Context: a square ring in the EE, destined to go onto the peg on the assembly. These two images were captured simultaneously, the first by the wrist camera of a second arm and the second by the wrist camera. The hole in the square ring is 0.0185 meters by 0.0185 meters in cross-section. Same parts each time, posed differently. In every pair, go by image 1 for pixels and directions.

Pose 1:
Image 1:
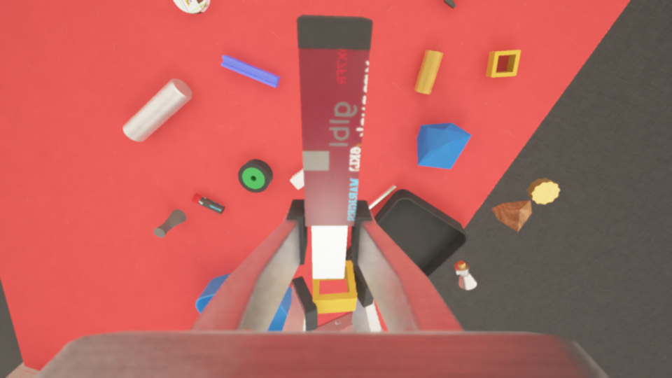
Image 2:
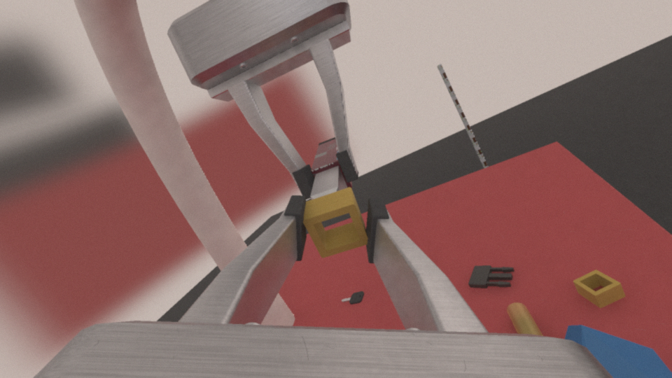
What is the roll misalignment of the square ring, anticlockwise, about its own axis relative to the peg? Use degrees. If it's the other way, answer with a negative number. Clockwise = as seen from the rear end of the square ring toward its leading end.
-2
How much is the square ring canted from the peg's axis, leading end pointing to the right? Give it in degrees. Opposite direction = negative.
-1
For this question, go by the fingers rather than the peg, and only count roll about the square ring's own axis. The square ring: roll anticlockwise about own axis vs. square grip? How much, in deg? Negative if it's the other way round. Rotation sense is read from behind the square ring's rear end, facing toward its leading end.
21
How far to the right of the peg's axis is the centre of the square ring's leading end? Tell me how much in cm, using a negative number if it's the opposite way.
0.36
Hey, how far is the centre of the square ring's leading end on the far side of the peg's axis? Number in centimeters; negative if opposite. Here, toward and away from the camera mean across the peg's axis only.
0.09
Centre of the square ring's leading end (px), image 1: (333, 279)
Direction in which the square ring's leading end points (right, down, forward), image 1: [0.01, -0.74, -0.67]
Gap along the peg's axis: 1.12 cm

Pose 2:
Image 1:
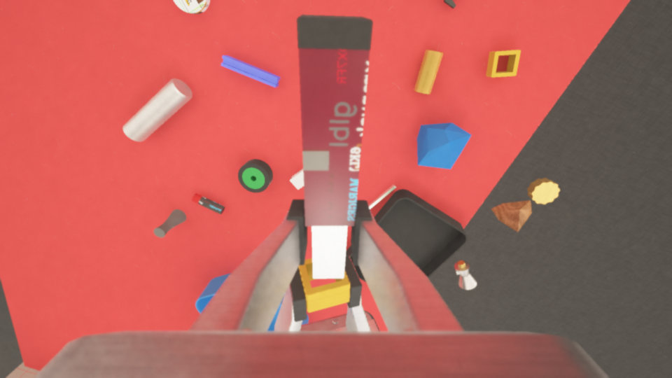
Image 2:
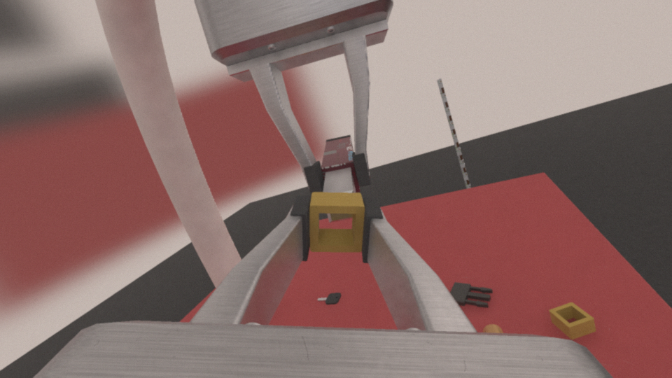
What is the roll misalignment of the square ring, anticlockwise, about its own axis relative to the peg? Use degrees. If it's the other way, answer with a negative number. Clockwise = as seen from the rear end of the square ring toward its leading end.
-14
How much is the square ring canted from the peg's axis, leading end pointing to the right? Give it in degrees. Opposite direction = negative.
-2
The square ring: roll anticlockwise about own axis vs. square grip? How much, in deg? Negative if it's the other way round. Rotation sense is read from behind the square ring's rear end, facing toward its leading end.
0
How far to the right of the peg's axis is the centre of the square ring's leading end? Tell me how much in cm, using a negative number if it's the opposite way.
-0.30
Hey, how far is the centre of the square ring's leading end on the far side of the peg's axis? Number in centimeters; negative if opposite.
0.08
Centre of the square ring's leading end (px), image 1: (323, 272)
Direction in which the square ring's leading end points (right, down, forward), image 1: [0.00, -0.83, -0.55]
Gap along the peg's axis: 0.43 cm

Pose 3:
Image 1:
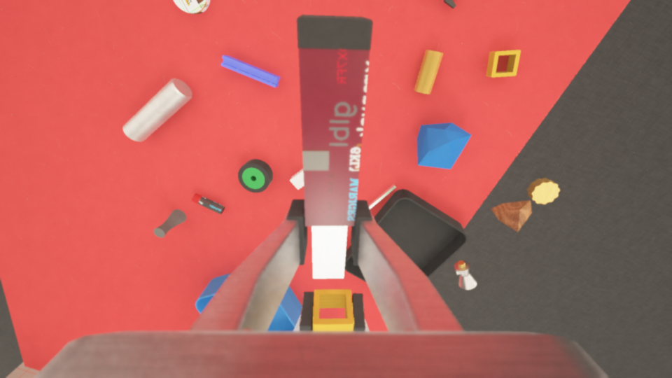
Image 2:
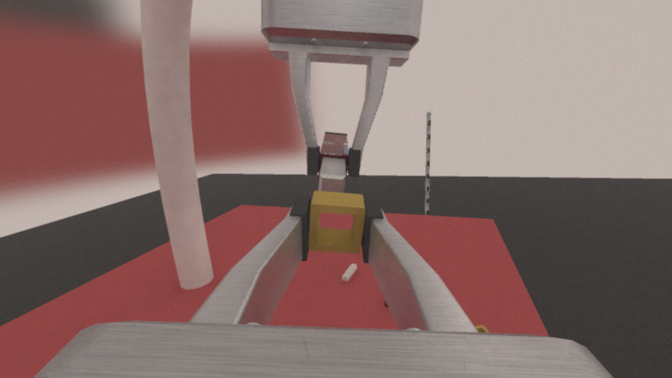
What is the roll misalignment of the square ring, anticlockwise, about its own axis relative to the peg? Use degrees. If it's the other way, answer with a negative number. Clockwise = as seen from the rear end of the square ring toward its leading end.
1
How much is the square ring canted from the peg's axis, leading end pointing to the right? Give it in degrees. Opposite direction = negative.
0
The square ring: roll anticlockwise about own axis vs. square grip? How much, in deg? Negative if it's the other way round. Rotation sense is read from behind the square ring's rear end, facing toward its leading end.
-3
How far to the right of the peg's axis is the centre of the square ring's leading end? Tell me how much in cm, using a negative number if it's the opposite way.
0.40
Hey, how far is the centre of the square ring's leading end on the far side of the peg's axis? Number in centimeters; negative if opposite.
0.01
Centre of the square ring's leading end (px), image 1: (333, 305)
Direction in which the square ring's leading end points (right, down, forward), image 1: [0.03, -0.83, -0.55]
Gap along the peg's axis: 3.76 cm

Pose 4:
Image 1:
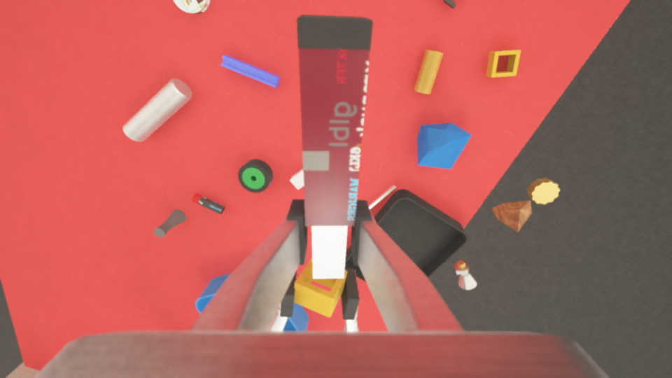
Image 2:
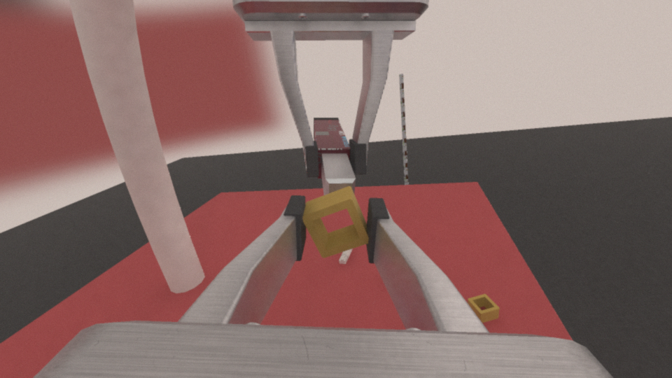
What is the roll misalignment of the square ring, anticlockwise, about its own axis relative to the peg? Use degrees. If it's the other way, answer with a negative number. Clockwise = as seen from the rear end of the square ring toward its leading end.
24
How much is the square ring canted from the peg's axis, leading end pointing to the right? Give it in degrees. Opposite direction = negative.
7
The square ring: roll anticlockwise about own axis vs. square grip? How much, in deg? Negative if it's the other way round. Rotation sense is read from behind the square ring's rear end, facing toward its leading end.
24
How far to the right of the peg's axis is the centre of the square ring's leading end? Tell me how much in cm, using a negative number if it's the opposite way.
-0.35
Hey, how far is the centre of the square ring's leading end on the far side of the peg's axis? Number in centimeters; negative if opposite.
0.53
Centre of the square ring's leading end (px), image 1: (322, 276)
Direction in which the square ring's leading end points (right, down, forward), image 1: [0.14, -0.88, -0.46]
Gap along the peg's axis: 1.39 cm

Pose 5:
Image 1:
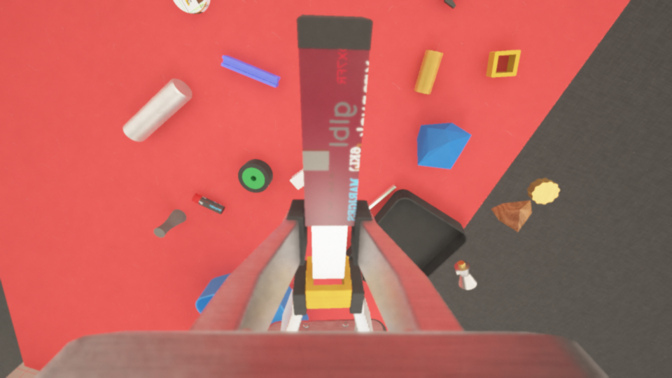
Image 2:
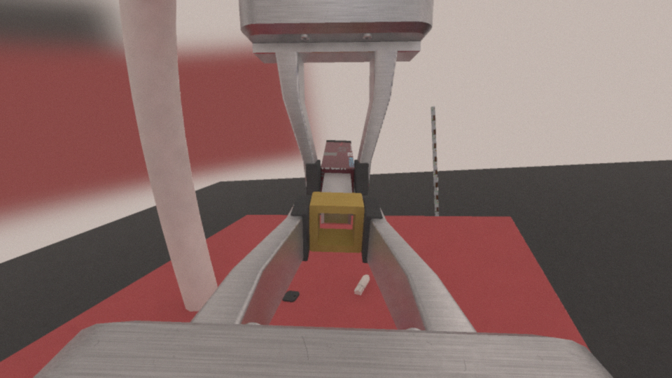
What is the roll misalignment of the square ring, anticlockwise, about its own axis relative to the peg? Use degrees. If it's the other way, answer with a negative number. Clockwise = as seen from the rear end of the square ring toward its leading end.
0
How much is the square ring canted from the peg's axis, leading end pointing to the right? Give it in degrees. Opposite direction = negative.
0
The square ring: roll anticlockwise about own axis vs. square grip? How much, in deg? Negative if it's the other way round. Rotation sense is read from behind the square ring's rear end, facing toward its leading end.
0
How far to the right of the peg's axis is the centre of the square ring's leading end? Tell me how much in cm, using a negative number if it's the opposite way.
0.02
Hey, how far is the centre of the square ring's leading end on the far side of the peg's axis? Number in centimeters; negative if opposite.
-0.03
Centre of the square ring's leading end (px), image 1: (328, 272)
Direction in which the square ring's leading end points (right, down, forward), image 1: [0.03, -0.83, -0.55]
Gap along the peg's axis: 0.28 cm

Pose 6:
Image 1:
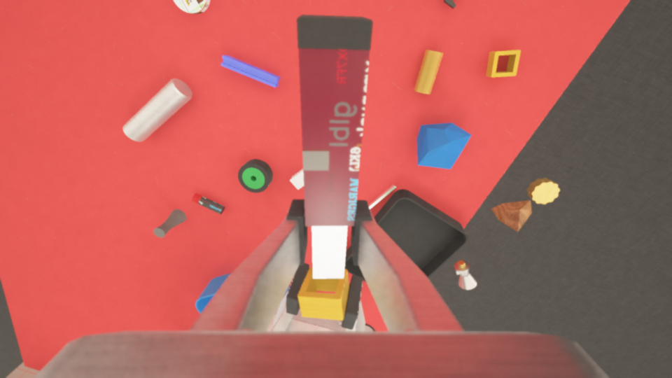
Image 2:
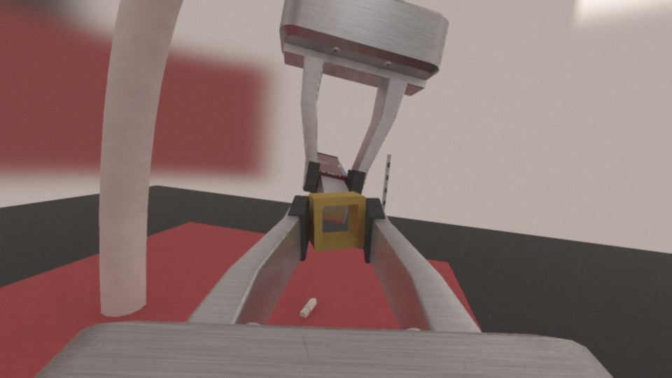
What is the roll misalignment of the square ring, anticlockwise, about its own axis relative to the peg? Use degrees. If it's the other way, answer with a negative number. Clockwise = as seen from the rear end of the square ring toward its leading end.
14
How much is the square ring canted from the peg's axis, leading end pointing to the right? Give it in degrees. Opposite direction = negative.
-7
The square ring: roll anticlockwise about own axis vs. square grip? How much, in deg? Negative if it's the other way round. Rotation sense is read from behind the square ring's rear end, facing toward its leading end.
2
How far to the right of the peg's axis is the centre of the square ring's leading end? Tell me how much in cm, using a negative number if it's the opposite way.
-0.25
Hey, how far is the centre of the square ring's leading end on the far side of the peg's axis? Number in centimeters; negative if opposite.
0.00
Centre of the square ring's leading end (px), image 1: (323, 281)
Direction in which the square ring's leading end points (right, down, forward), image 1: [-0.10, -0.92, -0.39]
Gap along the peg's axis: 1.25 cm
